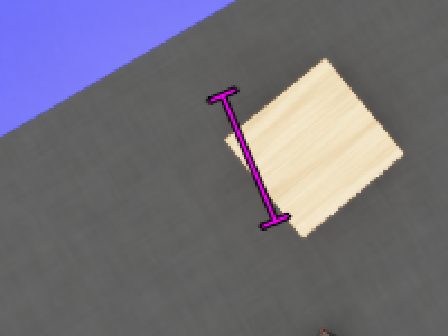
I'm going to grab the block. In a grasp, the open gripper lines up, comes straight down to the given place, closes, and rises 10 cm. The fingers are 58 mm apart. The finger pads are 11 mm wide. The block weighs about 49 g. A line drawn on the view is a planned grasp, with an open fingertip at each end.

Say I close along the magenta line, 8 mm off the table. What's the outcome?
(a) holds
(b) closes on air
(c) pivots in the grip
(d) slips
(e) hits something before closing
e
